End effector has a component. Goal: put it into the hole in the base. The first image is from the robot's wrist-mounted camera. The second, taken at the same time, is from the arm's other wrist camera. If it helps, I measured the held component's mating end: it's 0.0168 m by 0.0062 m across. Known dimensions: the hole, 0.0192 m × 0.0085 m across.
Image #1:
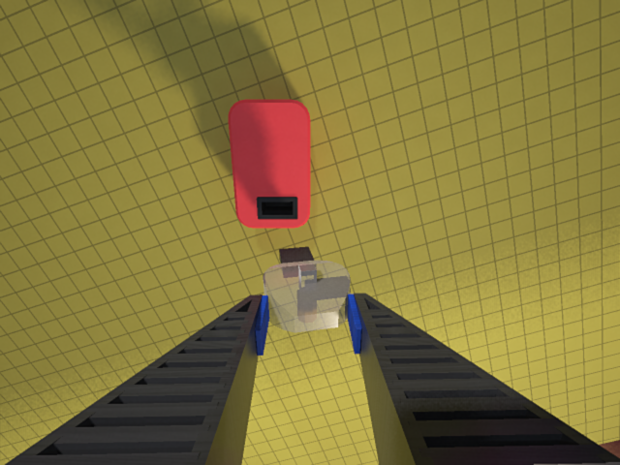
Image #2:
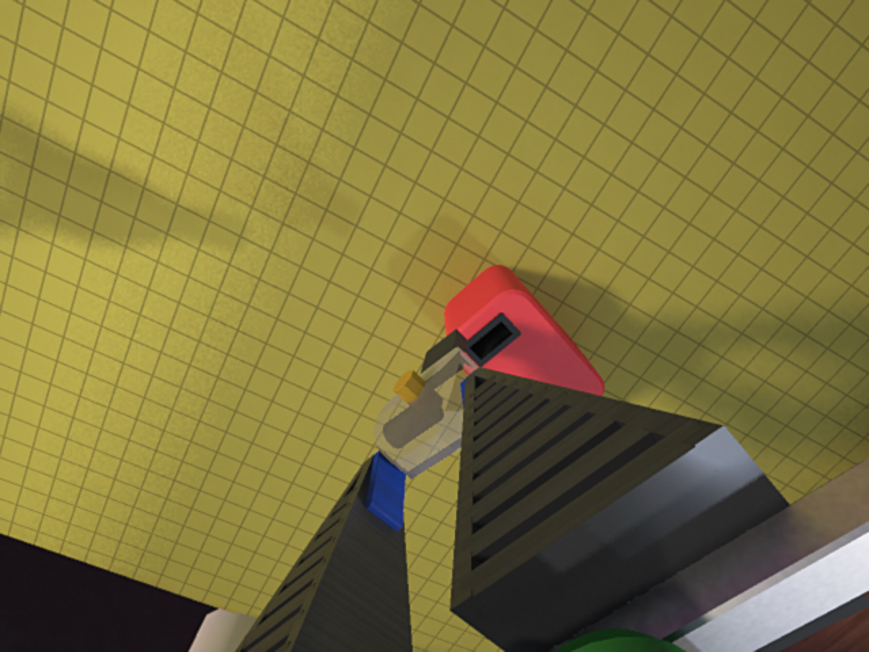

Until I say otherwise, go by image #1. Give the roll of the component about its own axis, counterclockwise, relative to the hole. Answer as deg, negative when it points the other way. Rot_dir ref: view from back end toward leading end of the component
1
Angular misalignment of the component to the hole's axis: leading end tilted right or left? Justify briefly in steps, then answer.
Leading end at (293, 252)
50 mm back along its center line: (310, 301)
If it were straight, that would be at (289, 301)
The difference has a component of 20.1 px right
At about 2.34 px/mm, that's 20.1 / 2.34 = 8.6 mm
Its back end leans asin(8.6 / 50) = 10° that way, so its leading end points left
Answer: left
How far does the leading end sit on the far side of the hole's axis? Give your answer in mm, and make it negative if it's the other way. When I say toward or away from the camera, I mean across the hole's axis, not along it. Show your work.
Image #1: leading end at (293, 252), hole at (277, 208)
Image #2: leading end at (446, 344), hole at (490, 340)
Let g be the gap along the axis, d the offset away from image #1's camera, and s the offset to the right in image #1
s ≈ 13.9 mm
In image #1 it looks 21.3 mm out along the axis: 0.3 g + 0.95 d - 0.11 s = 21.3
In image #2 it looks -4.0 mm out along the axis: 0.41 g - 0.89 d + 0.2 s = -4.0
Solving: g = 21.1 mm, d = 17.4 mm
Answer: 17.4
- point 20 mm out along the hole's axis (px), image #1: (274, 218)
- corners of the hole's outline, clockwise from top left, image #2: (468, 347), (501, 320), (513, 333), (481, 360)
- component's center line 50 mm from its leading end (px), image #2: (430, 424)
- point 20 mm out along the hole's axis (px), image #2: (497, 359)
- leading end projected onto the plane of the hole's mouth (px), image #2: (444, 325)
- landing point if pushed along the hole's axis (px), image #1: (295, 238)
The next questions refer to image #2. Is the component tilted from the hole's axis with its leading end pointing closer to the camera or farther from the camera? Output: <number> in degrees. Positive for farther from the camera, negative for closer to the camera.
-4
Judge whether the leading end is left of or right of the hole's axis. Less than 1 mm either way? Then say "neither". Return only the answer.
left
